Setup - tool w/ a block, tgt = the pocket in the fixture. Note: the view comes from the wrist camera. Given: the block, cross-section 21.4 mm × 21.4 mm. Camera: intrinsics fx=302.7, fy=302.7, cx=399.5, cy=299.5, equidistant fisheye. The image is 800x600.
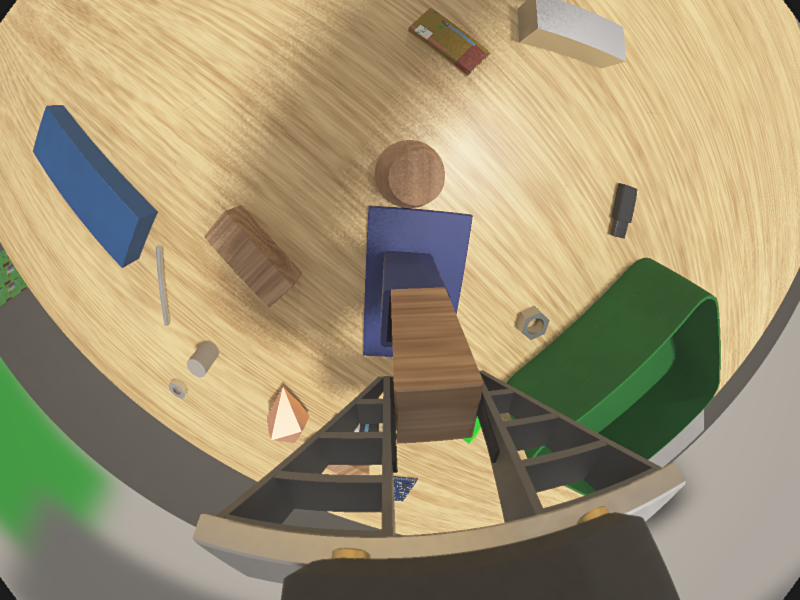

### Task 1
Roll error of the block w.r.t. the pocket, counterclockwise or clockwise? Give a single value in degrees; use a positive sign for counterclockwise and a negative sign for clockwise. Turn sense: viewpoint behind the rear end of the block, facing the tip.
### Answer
6
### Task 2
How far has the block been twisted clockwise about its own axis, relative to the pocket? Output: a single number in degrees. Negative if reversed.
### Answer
-6
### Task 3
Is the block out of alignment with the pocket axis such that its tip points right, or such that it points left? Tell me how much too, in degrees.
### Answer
0 degrees
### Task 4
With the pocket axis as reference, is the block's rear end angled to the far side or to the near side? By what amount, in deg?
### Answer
0 degrees
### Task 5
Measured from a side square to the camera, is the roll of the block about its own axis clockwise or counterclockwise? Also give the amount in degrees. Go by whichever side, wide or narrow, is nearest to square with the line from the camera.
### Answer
clockwise, 10 degrees
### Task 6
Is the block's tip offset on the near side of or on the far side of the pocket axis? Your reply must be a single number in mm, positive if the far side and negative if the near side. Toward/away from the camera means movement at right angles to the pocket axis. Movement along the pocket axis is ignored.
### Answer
-5.1
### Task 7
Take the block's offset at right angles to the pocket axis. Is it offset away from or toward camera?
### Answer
Toward
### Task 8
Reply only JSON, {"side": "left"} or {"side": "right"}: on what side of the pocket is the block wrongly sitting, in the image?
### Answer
{"side": "right"}
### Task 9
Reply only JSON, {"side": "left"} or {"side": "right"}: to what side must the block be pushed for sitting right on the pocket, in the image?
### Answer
{"side": "left"}
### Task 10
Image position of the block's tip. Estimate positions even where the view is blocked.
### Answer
(417, 311)
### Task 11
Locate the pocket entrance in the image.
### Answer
(414, 321)
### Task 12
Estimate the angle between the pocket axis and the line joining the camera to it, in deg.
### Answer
31 degrees
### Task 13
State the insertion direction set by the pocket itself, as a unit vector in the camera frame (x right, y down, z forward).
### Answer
[-0.04, -0.44, 0.90]
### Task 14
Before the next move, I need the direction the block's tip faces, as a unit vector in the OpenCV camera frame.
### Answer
[-0.04, -0.44, 0.90]
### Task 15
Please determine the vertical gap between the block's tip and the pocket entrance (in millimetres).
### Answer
1.4 mm
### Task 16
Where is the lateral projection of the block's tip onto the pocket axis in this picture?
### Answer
(414, 322)
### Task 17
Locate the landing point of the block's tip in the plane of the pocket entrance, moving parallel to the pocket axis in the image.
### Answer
(417, 310)
